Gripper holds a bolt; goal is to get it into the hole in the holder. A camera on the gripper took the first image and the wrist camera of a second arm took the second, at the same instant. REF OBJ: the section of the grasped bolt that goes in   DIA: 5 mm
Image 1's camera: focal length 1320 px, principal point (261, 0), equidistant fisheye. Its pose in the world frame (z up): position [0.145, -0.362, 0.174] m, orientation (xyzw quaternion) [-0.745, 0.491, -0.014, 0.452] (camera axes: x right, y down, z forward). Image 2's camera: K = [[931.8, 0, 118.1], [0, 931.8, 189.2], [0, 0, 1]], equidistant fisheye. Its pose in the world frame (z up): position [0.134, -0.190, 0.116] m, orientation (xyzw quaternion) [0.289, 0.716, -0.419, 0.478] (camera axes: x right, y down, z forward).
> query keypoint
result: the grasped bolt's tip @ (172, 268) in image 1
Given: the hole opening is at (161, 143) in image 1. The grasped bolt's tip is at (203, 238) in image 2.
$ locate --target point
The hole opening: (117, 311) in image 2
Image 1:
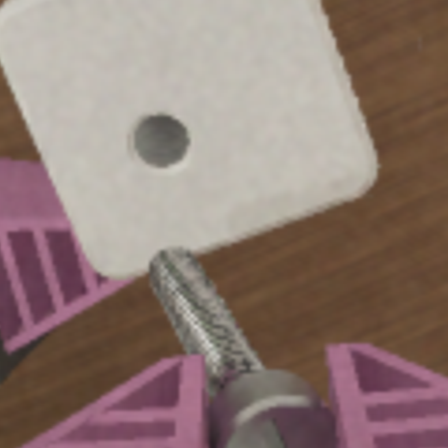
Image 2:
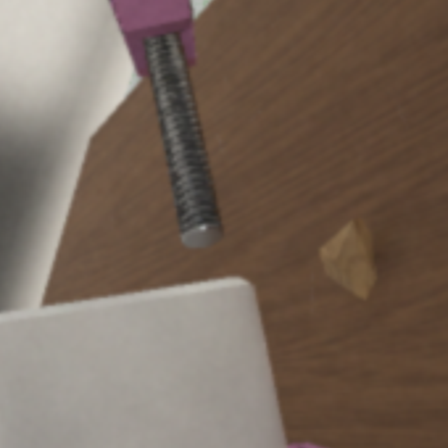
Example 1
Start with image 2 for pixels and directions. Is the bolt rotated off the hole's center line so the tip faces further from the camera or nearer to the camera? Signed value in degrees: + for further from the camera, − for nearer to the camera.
-14
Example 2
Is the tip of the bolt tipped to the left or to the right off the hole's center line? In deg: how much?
1° left
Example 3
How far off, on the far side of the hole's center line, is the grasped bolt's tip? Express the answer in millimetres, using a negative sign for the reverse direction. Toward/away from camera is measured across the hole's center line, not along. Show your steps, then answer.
Image 2: tip at (203, 238), hole at (117, 311)
Image 1: tip at (172, 268), hole at (161, 143)
Let g be the gap along the axis, d the offset away from image 2's camera, and s the offset to the right in image 2
s ≈ 10.7 mm
In image 2 it looks 6.1 mm out along the axis: 0.99 g - 0.14 d + 0.01 s = 6.1
In image 1 it looks 2.6 mm across the axis (right is positive): 0.97 d + 0.26 s = 2.6
Solving: g = 6.0 mm, d = -0.2 mm
Answer: -0.2
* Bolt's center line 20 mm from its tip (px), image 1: (224, 358)
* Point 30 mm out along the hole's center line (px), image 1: (145, 265)
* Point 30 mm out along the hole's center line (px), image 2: (71, 60)
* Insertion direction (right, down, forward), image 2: [0.18, 0.95, -0.27]
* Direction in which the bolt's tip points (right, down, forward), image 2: [0.14, 0.86, -0.49]
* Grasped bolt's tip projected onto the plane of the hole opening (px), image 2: (214, 292)
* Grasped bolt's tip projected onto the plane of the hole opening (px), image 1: (174, 244)
